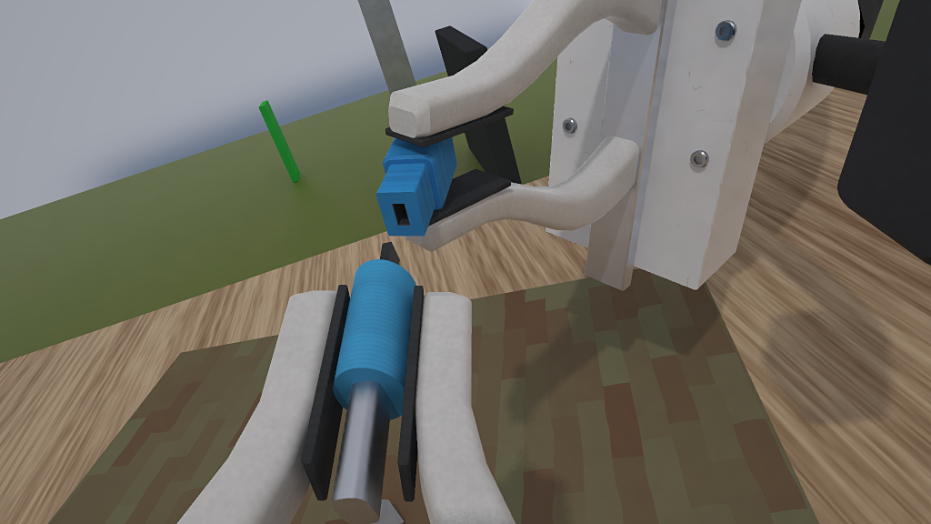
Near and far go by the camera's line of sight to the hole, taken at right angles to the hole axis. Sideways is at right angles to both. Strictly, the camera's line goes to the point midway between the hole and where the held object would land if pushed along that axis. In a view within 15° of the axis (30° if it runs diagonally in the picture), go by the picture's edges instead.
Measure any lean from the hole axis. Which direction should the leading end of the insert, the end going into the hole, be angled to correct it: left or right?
right
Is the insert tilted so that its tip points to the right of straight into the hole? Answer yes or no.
no
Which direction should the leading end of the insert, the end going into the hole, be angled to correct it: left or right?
right
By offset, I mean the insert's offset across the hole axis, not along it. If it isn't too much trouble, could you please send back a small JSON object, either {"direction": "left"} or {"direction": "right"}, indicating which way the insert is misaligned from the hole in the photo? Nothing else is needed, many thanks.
{"direction": "right"}
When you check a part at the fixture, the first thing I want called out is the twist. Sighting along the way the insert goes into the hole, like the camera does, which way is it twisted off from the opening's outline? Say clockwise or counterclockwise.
counterclockwise
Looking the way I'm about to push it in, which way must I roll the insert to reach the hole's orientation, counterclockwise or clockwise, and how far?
Clockwise, 6°.
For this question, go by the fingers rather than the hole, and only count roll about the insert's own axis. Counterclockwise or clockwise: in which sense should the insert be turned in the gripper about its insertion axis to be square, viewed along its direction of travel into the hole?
Clockwise
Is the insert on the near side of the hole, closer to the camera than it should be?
Yes
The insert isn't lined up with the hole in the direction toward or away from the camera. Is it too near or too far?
Too near
